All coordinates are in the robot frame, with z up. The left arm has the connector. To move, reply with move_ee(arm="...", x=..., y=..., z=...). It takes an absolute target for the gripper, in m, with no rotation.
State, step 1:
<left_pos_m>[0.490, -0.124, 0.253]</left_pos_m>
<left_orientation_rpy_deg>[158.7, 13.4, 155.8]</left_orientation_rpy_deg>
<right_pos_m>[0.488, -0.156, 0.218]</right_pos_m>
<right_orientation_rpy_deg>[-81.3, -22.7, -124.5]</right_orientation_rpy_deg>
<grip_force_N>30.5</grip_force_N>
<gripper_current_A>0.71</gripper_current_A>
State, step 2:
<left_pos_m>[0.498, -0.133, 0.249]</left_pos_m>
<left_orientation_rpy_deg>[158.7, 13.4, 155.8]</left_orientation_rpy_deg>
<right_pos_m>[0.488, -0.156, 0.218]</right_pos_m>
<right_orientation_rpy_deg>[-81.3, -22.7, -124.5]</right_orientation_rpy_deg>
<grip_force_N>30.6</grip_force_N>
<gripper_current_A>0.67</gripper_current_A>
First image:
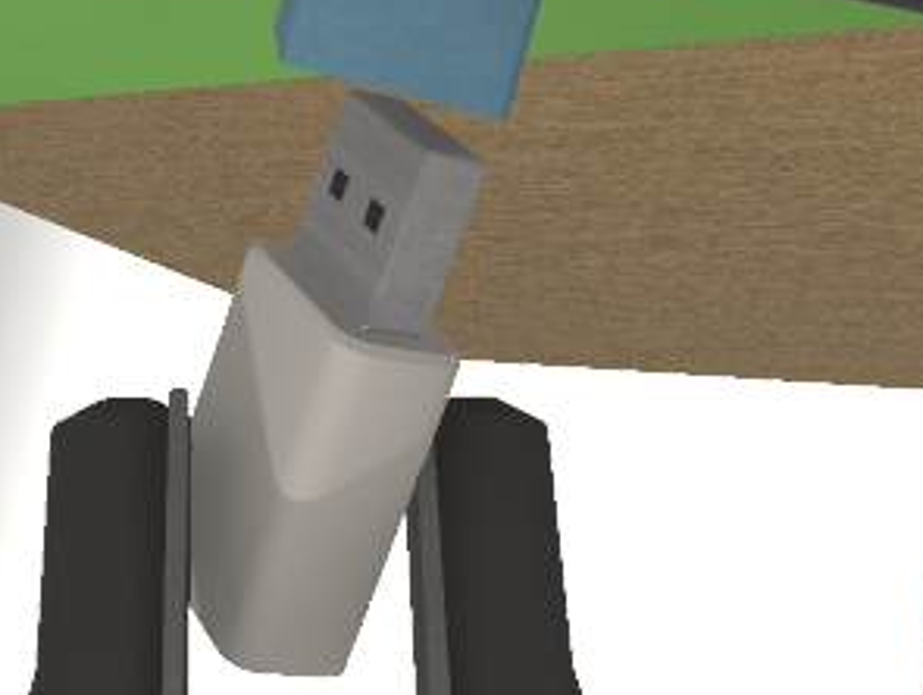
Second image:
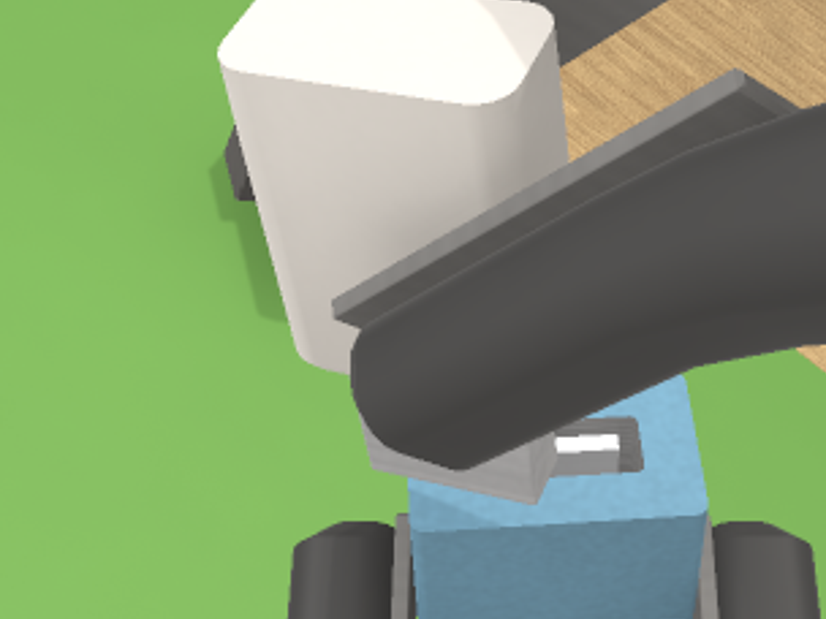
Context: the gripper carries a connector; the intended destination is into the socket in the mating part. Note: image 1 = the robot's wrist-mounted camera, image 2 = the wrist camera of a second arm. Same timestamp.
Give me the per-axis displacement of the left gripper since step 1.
[0.008, -0.009, -0.004]
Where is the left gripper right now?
[0.498, -0.133, 0.249]
